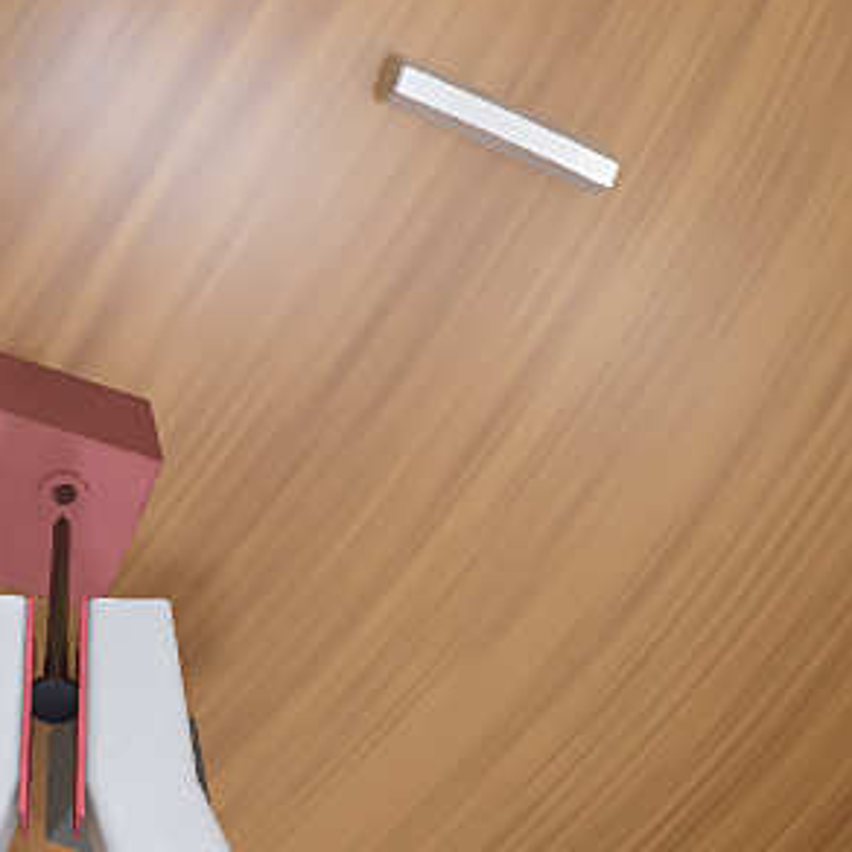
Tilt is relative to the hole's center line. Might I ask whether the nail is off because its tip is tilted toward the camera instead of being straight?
No
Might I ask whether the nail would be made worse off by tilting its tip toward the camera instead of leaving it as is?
No
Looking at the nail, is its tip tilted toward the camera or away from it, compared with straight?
away
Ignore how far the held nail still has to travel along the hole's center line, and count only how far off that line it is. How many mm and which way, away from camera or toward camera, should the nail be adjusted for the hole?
0.9 mm away from the camera.
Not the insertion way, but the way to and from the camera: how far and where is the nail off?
0.9 mm too close to the camera
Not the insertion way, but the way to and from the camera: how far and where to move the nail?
0.9 mm farther from the camera
